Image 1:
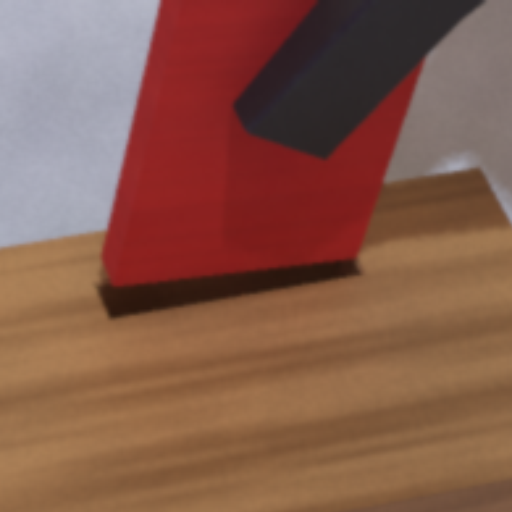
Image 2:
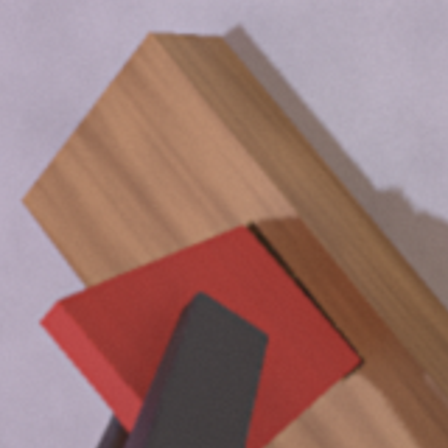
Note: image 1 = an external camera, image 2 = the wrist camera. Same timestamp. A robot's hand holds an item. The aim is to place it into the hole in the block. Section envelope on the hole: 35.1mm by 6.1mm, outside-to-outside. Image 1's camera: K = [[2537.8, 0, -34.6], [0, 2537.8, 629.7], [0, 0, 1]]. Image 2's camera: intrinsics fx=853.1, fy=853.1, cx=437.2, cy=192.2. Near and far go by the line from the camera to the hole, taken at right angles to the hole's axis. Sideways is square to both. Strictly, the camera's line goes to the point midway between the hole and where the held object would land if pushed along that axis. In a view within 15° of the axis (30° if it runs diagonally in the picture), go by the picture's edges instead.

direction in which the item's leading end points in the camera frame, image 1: [-0.12, 0.60, 0.79]
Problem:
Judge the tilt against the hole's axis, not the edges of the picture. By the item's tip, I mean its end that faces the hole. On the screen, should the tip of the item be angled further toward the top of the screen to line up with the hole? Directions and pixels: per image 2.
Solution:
No
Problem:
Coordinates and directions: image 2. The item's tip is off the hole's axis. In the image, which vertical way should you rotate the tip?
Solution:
Down
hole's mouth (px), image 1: (229, 277)
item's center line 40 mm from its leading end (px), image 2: (161, 382)
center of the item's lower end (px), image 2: (293, 300)
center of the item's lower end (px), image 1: (229, 258)
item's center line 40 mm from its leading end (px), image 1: (299, 17)
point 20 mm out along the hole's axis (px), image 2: (235, 328)
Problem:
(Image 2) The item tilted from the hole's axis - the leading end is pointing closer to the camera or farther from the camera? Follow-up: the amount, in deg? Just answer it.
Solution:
farther, 1°
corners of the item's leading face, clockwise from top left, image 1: (100, 258), (342, 230), (356, 258), (112, 287)
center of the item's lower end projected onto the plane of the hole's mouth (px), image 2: (300, 296)
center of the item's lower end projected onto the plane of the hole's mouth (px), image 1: (227, 272)
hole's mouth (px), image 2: (297, 300)
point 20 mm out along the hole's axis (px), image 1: (251, 166)
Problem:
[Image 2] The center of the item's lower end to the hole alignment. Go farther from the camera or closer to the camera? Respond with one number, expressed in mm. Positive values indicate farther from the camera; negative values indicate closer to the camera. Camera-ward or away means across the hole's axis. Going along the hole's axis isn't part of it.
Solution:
1
